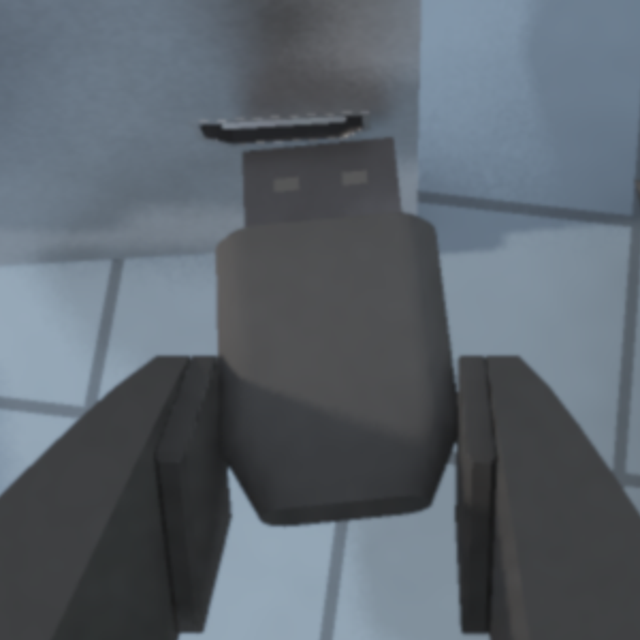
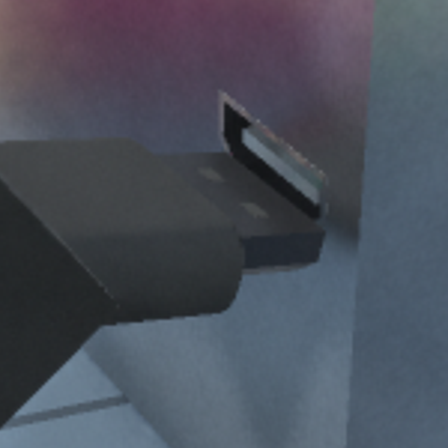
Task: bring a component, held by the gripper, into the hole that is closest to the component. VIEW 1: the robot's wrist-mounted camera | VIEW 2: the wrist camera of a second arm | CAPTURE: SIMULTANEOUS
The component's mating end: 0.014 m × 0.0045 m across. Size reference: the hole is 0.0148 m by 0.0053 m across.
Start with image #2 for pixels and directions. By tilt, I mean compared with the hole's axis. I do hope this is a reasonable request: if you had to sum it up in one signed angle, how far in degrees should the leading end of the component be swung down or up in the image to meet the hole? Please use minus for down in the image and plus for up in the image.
+10°

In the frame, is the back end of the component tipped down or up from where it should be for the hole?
up

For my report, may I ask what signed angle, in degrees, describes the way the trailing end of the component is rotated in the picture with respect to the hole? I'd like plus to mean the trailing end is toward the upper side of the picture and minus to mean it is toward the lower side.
+10°

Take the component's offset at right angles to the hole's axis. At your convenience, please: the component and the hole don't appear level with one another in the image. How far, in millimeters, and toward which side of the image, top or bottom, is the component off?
Toward the bottom, 4 mm

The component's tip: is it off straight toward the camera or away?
Away, by 10°.

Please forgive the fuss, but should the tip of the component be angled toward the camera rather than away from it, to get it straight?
Yes

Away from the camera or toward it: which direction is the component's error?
Toward the camera.
